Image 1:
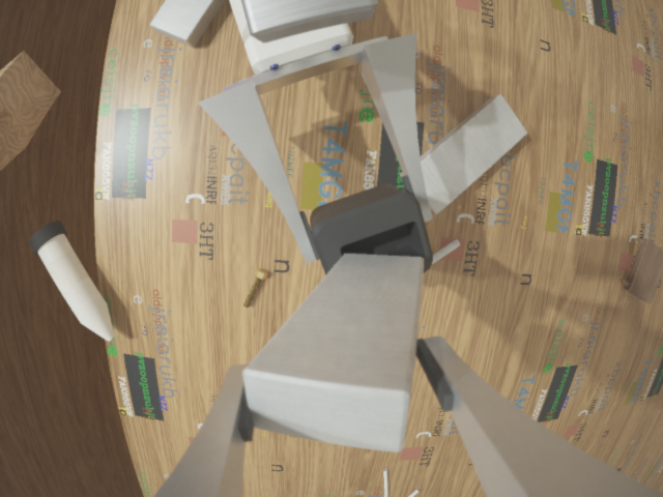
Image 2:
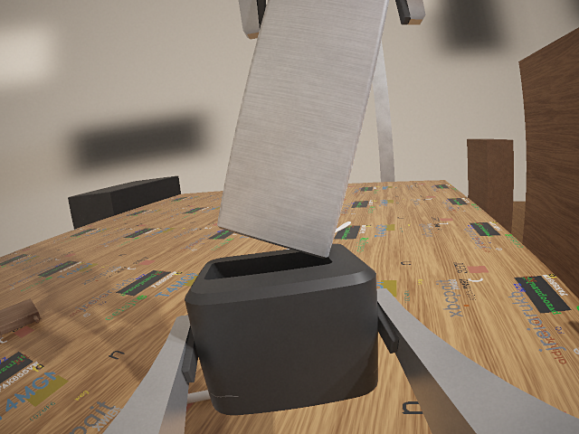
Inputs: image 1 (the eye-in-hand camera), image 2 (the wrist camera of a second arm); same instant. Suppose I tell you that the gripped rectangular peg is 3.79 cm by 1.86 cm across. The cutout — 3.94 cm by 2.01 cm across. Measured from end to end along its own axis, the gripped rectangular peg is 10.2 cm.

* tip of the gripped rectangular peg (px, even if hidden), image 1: [383, 273]
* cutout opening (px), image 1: [383, 252]
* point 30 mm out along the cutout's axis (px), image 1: [400, 273]
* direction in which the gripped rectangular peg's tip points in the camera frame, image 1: [0.26, -0.25, 0.93]
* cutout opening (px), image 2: [267, 263]
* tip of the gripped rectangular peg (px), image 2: [276, 236]
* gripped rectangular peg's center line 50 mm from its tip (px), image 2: [309, 91]
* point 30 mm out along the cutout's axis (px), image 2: [255, 171]
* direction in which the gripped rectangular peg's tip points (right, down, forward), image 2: [-0.22, 0.95, 0.23]
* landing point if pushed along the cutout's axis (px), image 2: [278, 256]
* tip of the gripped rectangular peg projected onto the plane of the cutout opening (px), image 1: [379, 268]
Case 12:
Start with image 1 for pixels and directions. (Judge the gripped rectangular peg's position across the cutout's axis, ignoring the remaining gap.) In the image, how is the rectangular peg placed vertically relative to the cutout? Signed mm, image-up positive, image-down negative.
-8.3 mm
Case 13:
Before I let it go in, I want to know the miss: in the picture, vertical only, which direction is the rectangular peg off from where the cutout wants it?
Down
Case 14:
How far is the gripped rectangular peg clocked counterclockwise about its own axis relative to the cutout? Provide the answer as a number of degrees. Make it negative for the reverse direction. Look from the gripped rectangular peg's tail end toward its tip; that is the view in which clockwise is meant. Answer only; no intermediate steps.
-17
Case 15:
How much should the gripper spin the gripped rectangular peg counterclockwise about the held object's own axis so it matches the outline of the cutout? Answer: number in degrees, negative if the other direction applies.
17
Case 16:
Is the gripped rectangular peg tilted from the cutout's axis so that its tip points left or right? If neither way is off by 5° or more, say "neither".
right
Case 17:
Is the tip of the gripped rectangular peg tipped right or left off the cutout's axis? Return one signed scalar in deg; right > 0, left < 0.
20
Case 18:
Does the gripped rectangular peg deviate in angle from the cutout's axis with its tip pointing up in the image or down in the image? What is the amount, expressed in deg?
down, 1°
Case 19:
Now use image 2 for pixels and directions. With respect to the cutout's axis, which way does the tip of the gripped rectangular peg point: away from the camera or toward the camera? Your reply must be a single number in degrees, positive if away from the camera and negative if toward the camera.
8
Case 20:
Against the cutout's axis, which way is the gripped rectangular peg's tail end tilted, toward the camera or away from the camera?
toward
